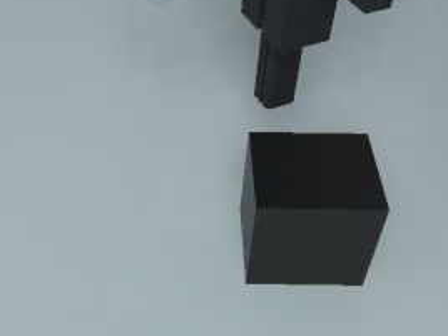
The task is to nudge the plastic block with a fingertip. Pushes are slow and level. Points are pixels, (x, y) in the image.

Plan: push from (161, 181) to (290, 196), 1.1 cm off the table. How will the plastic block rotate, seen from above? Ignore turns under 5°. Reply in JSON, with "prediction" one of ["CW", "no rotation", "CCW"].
{"prediction": "CW"}
